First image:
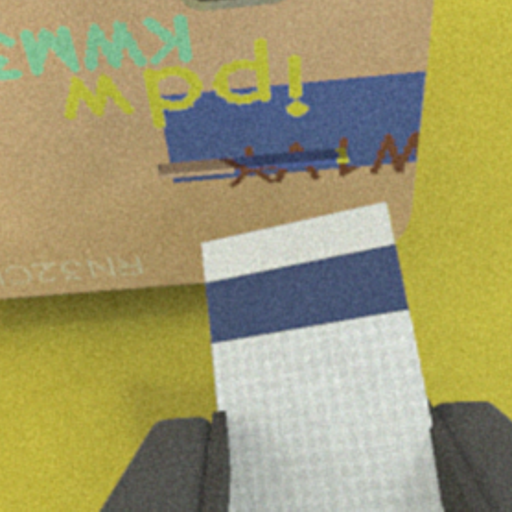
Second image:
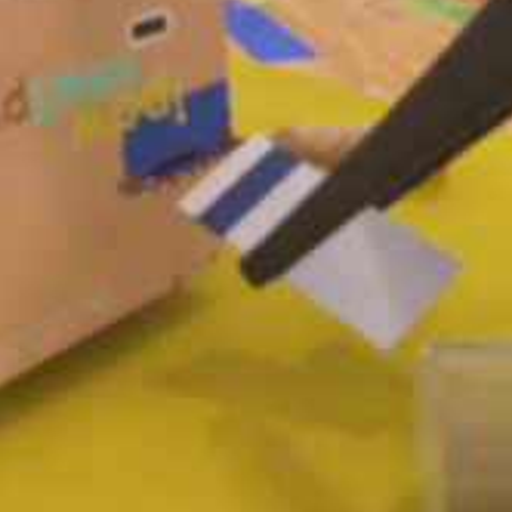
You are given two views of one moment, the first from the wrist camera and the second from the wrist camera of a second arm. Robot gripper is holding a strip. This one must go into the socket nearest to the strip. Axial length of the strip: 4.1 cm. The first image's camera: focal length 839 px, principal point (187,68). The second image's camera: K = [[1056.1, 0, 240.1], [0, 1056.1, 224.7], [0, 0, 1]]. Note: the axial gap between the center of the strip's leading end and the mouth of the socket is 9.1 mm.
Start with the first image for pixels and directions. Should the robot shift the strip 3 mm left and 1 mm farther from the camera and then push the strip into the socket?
No. Swing the strip's tail end 21 degrees closer to the camera, pivoting on its tip. Roll it 22 degrees clockwise, as seen from its tail end. Then make that move, and slide it straight in.

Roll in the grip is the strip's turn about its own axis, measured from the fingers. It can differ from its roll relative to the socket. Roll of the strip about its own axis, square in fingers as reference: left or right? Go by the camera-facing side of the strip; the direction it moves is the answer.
Left

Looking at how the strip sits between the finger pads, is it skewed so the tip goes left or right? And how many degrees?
Left, 2 degrees
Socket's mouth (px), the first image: (252,163)
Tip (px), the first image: (291,224)
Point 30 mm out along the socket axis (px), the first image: (280,440)
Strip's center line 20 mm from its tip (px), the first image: (322,444)
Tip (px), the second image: (217,168)
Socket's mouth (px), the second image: (164,169)
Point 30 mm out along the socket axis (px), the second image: (309,205)
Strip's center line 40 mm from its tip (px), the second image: (419,302)
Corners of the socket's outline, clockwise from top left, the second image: (118,184), (204,146), (205,156), (120,194)
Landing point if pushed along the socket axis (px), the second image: (176,159)
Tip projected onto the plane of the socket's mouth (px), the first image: (281,155)

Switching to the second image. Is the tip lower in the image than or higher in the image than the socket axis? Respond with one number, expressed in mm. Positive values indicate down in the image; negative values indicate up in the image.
-2

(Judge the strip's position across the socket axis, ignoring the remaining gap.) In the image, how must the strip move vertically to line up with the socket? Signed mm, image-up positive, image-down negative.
-2 mm
